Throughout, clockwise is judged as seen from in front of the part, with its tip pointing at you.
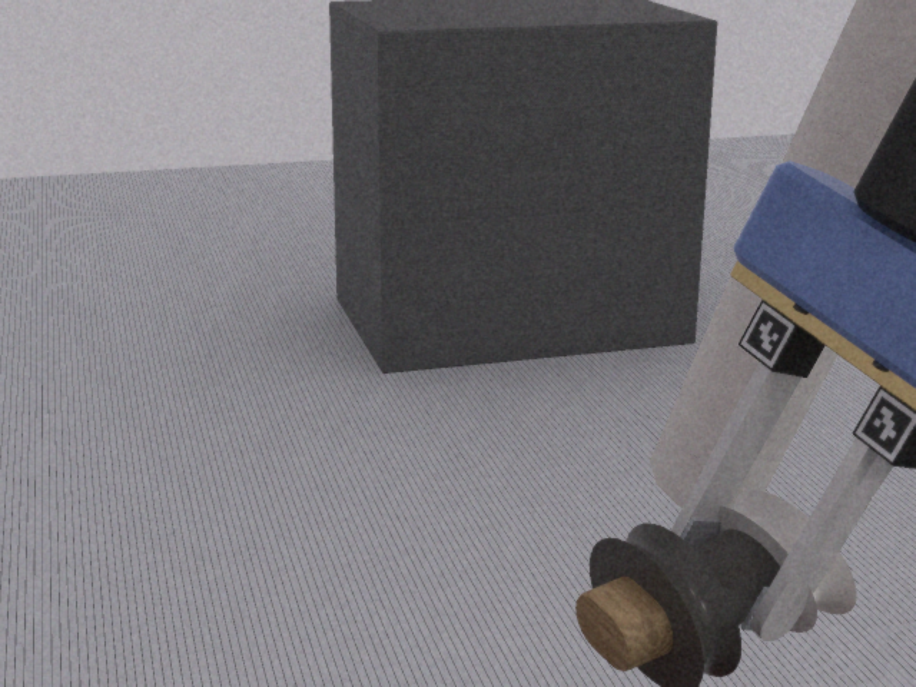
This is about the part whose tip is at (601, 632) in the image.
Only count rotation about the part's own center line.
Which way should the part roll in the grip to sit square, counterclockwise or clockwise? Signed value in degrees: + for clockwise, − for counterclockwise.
5.5
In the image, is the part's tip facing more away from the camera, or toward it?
Toward
